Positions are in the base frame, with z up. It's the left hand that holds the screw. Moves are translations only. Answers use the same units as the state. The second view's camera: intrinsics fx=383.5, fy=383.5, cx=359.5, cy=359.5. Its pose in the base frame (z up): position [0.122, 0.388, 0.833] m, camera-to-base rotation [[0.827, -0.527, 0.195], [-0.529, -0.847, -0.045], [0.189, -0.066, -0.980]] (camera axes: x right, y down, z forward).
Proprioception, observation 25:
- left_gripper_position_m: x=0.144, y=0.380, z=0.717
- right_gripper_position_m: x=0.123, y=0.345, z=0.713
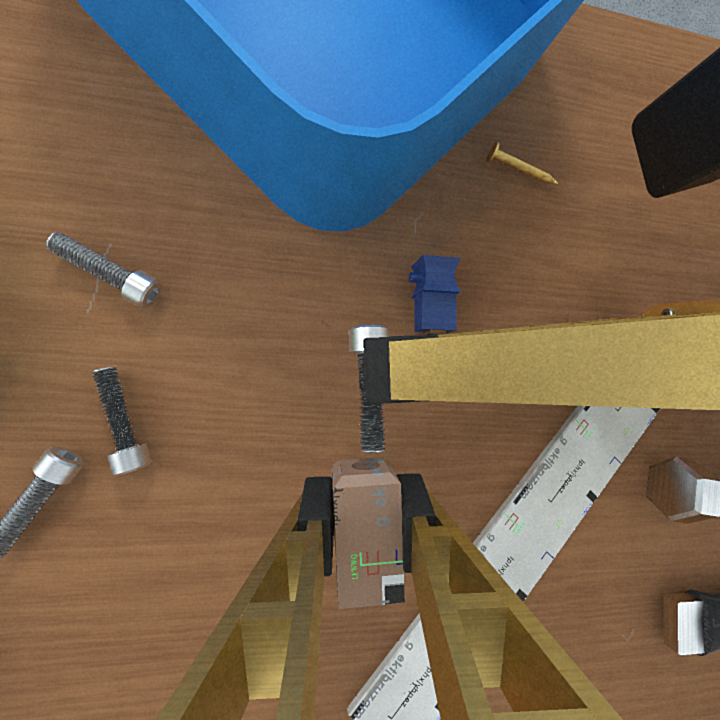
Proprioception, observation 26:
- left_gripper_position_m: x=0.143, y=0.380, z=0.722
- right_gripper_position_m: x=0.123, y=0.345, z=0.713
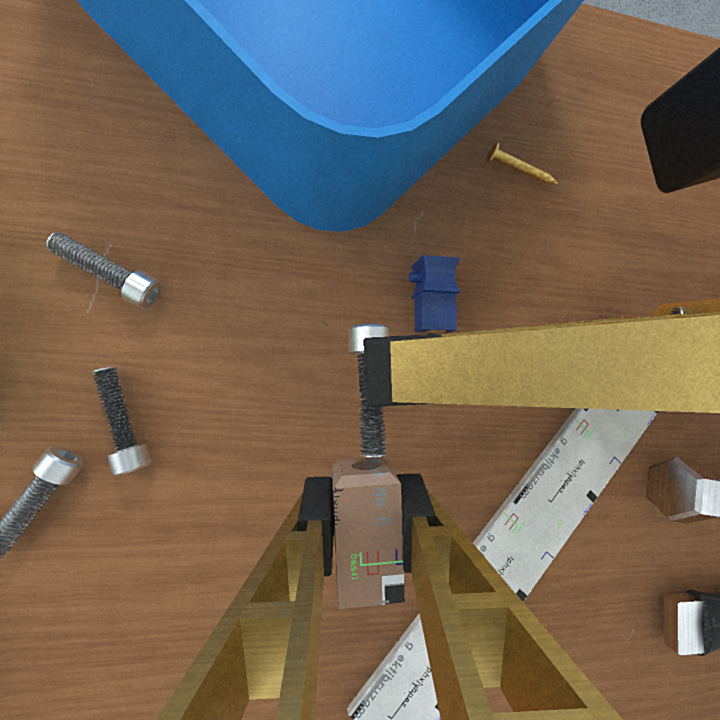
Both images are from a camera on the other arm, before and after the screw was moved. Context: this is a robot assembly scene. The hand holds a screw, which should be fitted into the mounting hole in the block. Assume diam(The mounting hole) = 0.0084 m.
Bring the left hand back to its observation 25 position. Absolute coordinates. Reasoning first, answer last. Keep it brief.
Now at x=0.143, y=0.380, z=0.722
Move by x=0.001, y=0.000, z=-0.005
x: 0.143 + 0.001 = 0.144
y: 0.380 + 0.000 = 0.380
z: 0.722 - 0.005 = 0.717
Answer: x=0.144, y=0.380, z=0.717
